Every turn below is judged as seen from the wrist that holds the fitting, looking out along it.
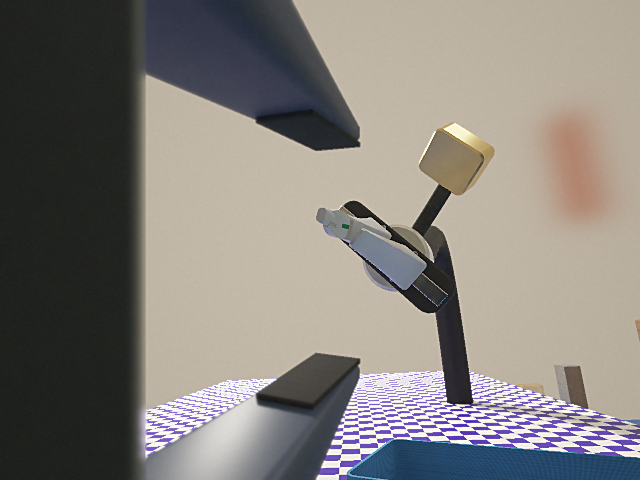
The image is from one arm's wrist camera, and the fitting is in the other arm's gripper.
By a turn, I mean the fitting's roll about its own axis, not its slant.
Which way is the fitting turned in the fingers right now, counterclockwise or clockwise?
Clockwise

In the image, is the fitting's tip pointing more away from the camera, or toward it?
Toward
